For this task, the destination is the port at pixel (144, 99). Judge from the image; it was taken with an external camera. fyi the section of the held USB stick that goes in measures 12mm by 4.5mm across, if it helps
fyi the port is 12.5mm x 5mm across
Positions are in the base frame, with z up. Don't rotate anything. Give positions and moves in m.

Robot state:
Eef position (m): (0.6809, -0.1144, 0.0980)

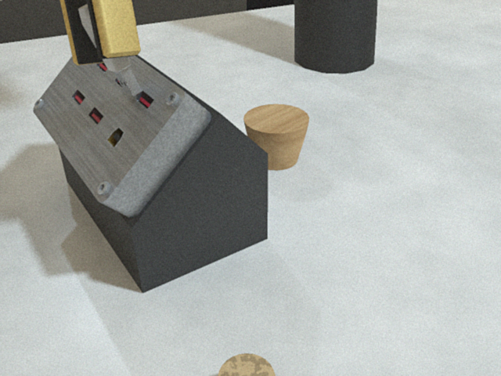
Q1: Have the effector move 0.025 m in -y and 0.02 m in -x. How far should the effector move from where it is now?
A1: (-0.0200, -0.0250, 0.0000)
